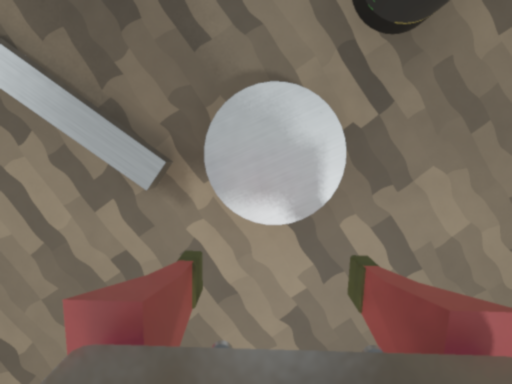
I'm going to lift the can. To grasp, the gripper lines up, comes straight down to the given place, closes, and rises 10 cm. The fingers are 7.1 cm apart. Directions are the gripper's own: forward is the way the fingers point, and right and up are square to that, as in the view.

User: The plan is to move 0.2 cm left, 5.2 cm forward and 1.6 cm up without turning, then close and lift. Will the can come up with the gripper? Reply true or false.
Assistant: false
